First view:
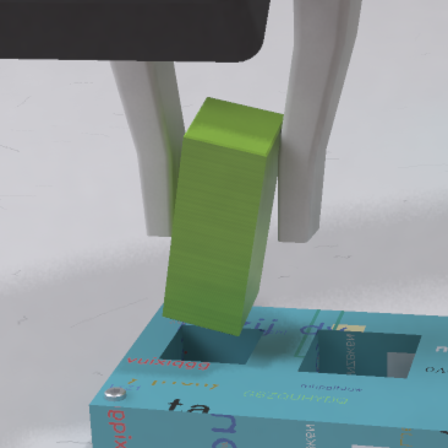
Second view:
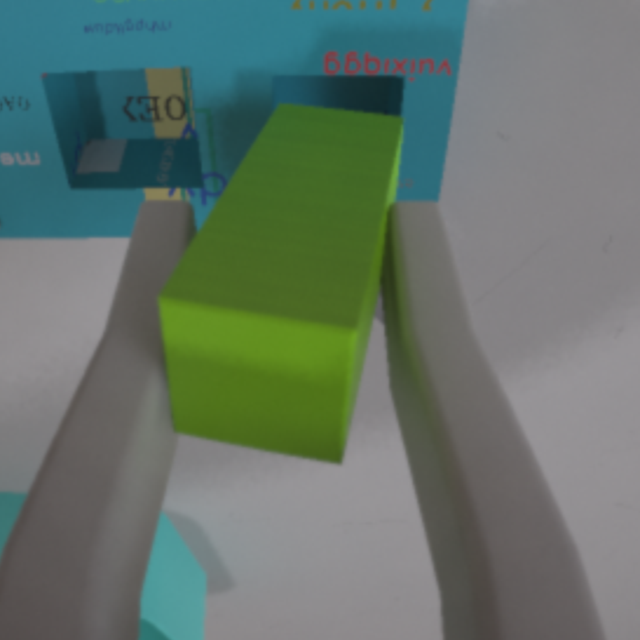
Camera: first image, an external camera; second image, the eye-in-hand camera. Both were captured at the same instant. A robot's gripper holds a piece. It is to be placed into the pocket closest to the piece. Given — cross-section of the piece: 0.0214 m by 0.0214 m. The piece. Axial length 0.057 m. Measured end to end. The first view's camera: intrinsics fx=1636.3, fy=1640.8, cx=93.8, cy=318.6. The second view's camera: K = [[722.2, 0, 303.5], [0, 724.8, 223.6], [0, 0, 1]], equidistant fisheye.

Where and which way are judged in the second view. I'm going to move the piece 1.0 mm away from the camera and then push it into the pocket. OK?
No. Tilt the piece's tail end 11° right and 14° away from the camera, pivoting on its tip. Then make that move, and guide it straight in.
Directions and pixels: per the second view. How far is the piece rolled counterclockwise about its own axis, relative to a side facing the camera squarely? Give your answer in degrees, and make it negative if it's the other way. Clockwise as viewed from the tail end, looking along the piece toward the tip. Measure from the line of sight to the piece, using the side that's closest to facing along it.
15
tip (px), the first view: [210, 305]
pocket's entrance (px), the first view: [212, 344]
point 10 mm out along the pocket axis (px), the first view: [210, 310]
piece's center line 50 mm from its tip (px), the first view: [232, 148]
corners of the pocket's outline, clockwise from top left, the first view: [181, 324], [265, 329], [245, 364], [158, 359]
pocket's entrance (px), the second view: [336, 129]
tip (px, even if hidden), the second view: [338, 164]
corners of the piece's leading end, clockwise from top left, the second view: [282, 104], [401, 118], [390, 222], [280, 207]
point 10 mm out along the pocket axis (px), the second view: [339, 162]
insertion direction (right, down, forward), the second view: [-0.01, -0.69, 0.72]
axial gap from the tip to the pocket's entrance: 11.9 mm
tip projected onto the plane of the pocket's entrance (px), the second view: [335, 125]
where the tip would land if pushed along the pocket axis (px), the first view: [212, 345]
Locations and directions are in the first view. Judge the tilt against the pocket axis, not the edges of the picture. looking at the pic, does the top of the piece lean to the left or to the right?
right
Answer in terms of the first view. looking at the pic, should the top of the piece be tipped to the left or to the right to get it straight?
left
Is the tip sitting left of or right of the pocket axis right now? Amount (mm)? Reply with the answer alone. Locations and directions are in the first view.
right, 0.1 mm
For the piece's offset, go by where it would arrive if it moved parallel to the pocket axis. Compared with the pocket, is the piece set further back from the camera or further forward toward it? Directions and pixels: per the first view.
Further forward
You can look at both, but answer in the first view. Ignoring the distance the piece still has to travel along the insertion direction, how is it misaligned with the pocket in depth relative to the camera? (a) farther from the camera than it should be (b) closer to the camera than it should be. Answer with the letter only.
b
